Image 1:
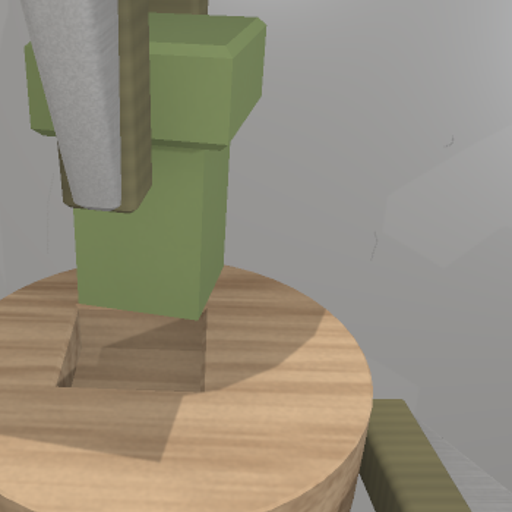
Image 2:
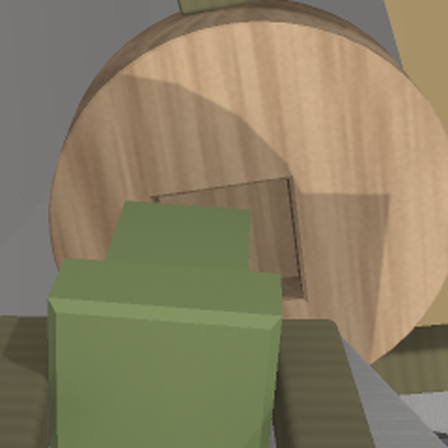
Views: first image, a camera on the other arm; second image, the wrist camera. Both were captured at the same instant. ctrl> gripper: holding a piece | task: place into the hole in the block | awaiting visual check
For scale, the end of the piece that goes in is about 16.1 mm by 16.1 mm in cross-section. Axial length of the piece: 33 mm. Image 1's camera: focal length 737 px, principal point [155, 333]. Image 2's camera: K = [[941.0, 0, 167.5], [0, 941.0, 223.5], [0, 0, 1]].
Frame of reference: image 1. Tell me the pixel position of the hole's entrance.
[134, 344]
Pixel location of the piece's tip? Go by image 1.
[154, 284]
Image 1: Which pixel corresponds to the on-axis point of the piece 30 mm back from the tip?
[154, 54]
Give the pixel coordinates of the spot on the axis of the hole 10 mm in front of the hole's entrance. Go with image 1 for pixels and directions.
[132, 280]
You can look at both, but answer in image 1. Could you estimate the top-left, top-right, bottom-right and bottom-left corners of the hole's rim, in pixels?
[78, 305], [203, 309], [200, 389], [55, 384]
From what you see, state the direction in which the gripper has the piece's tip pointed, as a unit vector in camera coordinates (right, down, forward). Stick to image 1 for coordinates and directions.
[0.00, 0.86, 0.51]
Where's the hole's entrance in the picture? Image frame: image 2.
[230, 251]
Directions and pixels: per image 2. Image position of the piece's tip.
[184, 261]
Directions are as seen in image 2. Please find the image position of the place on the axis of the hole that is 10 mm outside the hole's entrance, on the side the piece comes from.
[233, 285]
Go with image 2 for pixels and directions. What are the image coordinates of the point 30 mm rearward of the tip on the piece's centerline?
[162, 392]
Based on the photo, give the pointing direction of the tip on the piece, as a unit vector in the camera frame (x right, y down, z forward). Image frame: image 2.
[0.09, -0.41, 0.91]
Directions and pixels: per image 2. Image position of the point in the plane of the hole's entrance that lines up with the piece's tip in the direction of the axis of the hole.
[184, 241]
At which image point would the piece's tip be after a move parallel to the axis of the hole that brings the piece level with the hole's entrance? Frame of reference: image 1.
[155, 320]
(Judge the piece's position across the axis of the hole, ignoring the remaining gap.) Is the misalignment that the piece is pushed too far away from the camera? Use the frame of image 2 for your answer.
No
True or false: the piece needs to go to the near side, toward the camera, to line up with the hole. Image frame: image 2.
False
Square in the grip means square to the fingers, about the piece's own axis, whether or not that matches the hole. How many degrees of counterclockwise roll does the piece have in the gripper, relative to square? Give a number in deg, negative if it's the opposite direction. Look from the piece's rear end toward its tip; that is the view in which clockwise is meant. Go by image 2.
-1
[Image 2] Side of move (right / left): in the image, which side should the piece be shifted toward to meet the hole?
Right
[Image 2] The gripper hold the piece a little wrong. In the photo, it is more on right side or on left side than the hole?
Left side
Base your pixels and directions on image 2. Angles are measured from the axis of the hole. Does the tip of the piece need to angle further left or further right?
Further left
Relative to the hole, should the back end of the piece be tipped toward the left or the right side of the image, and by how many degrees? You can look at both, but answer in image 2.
Toward the right side, 4 degrees
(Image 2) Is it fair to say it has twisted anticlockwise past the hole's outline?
No
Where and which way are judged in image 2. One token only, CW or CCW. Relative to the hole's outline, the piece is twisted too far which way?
CW
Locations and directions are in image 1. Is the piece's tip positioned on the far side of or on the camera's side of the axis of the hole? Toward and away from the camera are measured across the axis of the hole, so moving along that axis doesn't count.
far side
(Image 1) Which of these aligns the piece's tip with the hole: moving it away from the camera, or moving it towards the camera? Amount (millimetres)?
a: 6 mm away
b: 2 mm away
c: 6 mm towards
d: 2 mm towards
c
